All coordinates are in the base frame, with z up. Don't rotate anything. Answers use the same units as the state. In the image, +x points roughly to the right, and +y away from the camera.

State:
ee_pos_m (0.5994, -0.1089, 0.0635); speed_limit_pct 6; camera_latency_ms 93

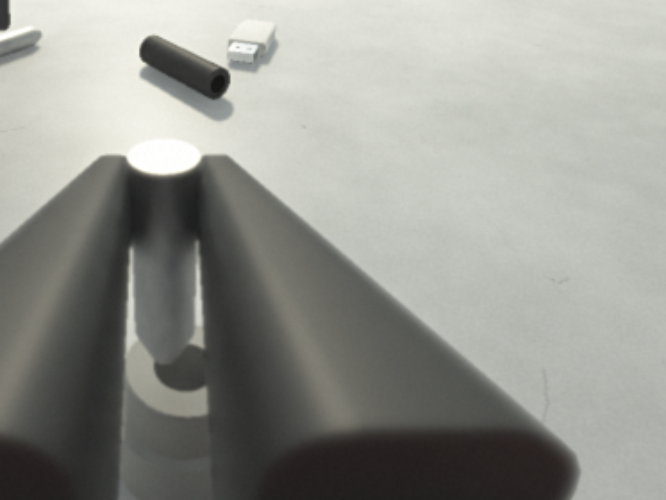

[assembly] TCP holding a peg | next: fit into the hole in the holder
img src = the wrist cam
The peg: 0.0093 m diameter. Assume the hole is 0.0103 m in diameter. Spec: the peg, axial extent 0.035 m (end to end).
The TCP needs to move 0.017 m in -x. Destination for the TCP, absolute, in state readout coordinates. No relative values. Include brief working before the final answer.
Now at (0.5994, -0.1089, 0.0635)
Move by (-0.0170, 0.0000, 0.0000)
x: 0.5994 - 0.0170 = 0.5824
y: -0.1089 + 0.0000 = -0.1089
z: 0.0635 + 0.0000 = 0.0635
Answer: (0.5824, -0.1089, 0.0635)
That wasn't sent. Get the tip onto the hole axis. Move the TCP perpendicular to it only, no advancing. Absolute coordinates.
(0.6024, -0.1063, 0.0635)
